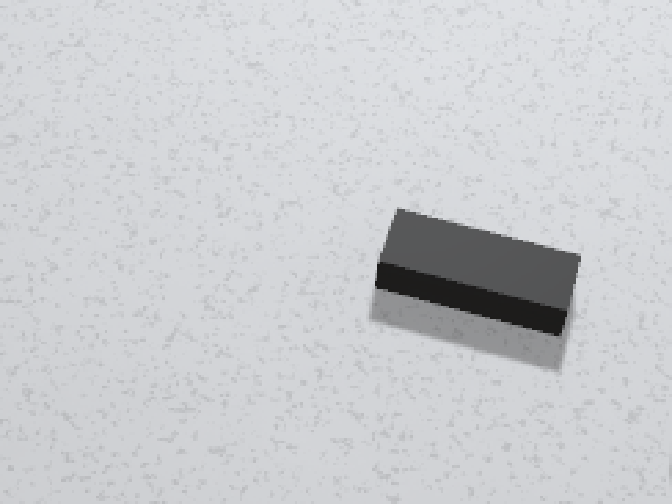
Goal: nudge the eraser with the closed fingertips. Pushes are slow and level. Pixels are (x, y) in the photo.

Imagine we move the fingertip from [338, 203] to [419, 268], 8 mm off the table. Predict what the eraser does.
It slides, and turns counterclockwise by about 10° (seen from above).
